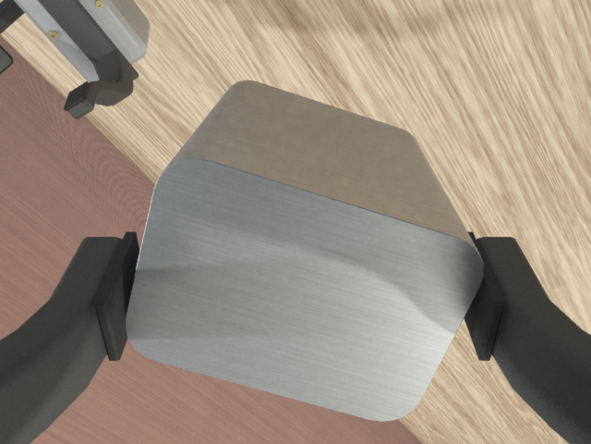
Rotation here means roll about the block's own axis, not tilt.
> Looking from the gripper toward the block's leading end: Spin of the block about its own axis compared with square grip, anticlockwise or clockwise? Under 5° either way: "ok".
Clockwise
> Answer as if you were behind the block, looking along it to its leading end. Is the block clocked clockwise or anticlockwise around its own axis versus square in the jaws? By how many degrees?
Clockwise, 18°
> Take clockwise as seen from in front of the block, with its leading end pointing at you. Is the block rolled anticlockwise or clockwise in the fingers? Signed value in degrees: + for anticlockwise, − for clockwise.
+18
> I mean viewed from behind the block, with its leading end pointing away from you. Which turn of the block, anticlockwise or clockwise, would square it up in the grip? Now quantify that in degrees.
Anticlockwise, 18°
